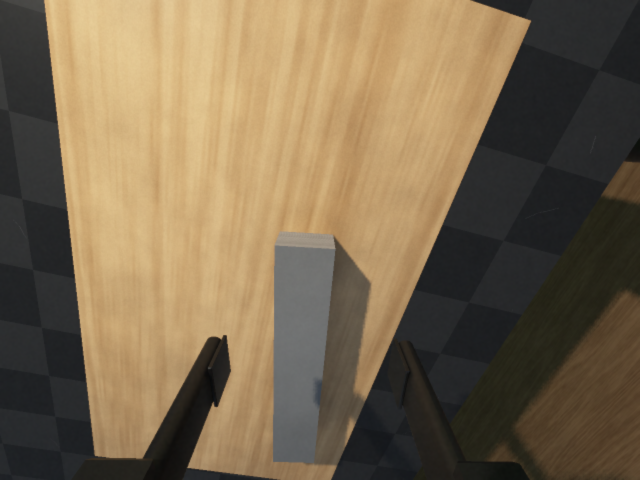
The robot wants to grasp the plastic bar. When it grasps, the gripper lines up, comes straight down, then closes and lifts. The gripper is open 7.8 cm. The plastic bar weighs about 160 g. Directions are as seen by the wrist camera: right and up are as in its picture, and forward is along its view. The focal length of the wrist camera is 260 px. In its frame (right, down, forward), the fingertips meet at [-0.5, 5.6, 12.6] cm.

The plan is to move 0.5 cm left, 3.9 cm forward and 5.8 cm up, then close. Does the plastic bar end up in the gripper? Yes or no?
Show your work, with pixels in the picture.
Open fingertips: [242, 234] and [365, 238]
Their height above the table: 1.0 cm
Way in: clear.
The fingers overlap it by 1.5 cm from their tips.
Width at the pads: 3.5 cm
Once gripped, the pads press on it head-on.
Weight: about 160 g
Center of mass: [299, 362], 9.9 cm horizontally from the middle of where it's gripped
The pads can hold that.
Answer: Yes
